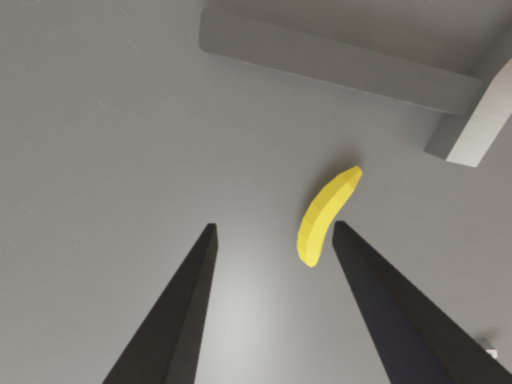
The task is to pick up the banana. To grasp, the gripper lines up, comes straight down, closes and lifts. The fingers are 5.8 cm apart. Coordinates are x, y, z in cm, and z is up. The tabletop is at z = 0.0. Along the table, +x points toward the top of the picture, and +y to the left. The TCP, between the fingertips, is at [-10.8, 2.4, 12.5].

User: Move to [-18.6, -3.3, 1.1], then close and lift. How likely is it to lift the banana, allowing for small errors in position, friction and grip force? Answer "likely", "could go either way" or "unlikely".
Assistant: could go either way
